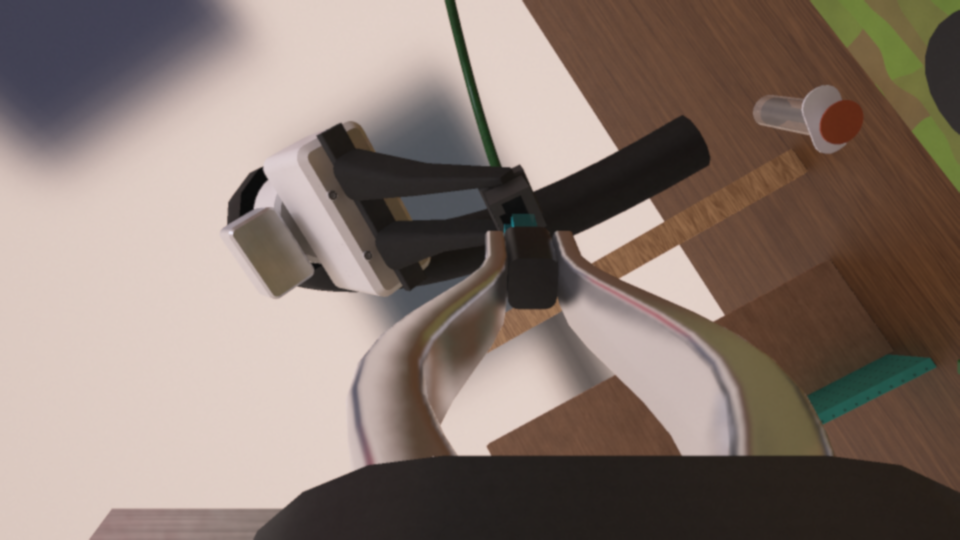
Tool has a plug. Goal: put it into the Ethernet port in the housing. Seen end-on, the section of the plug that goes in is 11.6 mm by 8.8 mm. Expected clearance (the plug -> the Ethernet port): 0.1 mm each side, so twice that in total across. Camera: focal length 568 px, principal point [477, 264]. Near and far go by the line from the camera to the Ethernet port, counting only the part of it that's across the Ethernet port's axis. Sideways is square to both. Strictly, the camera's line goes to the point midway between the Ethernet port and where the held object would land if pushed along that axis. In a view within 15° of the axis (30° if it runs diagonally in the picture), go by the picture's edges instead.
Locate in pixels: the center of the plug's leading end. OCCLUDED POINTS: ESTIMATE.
[522, 231]

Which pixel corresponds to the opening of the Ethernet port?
[518, 215]

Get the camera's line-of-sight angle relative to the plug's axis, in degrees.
21°

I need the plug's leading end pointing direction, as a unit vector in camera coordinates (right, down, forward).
[0.00, -0.40, 0.92]

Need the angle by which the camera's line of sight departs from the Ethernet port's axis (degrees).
19°

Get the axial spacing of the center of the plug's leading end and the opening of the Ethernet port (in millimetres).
12 mm

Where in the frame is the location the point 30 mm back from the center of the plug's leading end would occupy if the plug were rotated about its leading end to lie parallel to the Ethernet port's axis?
[540, 269]

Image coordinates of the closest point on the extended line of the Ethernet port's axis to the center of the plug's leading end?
[524, 227]

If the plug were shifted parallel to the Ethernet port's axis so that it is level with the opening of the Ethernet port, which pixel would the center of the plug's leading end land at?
[516, 220]

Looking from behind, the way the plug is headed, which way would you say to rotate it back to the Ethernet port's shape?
Counterclockwise.

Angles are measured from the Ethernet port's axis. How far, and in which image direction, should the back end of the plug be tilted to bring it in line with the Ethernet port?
5° to the right

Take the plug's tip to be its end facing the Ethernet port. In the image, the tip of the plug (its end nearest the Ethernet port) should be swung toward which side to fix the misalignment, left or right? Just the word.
left

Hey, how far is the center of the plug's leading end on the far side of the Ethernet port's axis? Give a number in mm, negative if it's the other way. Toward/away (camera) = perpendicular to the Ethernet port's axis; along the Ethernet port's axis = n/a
1

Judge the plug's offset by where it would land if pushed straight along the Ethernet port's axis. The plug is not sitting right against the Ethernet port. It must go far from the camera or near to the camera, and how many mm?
Near to the camera, by 1 mm.
